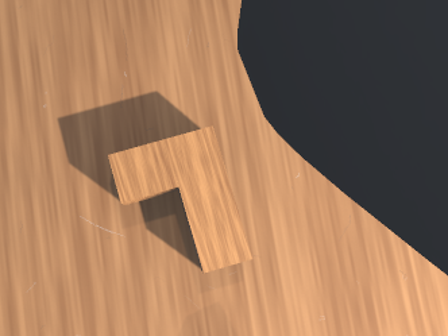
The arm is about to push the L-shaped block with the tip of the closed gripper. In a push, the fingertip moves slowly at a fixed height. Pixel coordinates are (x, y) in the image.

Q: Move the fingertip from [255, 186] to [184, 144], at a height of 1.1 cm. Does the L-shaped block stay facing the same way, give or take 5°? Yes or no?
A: No

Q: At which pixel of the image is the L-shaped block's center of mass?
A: [187, 191]
